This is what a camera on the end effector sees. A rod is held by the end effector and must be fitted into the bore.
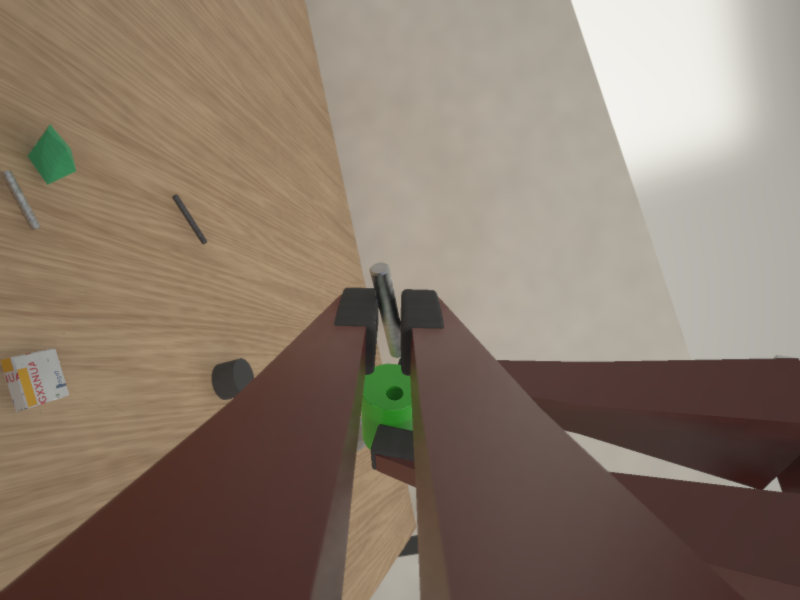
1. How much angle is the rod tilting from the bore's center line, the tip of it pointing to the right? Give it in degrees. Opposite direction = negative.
10
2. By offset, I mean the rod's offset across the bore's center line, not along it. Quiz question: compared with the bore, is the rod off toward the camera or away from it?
Away from it
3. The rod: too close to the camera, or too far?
Too far
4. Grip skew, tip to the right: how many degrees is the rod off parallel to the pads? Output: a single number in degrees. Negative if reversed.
10
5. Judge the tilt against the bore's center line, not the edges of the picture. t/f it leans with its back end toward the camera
true
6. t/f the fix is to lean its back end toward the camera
false
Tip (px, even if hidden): [398, 352]
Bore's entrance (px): [394, 393]
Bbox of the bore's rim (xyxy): [386, 386, 403, 400]
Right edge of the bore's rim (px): [403, 393]
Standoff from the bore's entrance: 12.0 mm
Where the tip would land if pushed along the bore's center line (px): [396, 378]
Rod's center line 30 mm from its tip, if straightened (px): [402, 269]
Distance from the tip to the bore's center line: 5.2 mm
